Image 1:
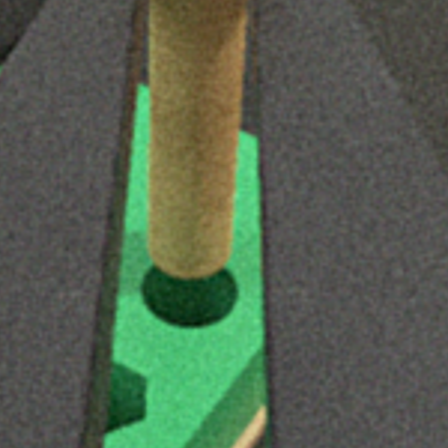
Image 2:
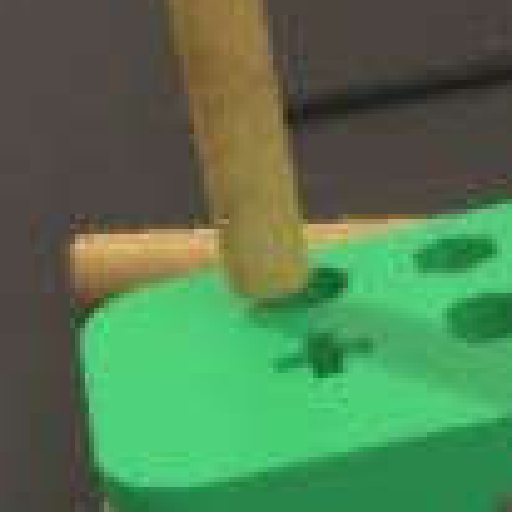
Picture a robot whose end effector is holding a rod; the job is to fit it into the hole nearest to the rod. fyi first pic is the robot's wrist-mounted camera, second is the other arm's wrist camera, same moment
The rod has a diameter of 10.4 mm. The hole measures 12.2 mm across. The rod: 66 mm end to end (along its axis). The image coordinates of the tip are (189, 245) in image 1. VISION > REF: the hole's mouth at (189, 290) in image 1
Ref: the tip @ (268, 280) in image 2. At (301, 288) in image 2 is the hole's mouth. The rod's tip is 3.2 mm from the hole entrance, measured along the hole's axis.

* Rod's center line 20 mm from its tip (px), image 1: (193, 132)
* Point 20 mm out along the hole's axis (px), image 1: (198, 180)
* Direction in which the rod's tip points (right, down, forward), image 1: [-0.03, 0.80, 0.61]
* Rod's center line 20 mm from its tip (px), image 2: (240, 128)
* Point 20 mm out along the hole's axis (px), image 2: (271, 138)
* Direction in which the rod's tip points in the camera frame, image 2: [0.17, 0.84, 0.52]
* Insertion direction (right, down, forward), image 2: [0.19, 0.85, 0.50]
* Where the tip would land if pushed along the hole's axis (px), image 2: (273, 304)
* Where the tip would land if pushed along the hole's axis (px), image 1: (188, 262)

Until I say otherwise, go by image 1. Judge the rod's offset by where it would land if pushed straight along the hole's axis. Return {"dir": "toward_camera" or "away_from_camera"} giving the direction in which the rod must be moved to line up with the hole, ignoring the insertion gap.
{"dir": "toward_camera"}

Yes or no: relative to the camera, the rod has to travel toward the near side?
Yes

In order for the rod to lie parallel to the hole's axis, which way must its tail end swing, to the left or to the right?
Right

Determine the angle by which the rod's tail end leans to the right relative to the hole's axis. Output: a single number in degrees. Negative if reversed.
-2

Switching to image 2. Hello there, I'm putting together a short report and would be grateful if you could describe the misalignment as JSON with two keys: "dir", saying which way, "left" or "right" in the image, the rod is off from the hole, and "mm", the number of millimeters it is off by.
{"dir": "left", "mm": 3.8}
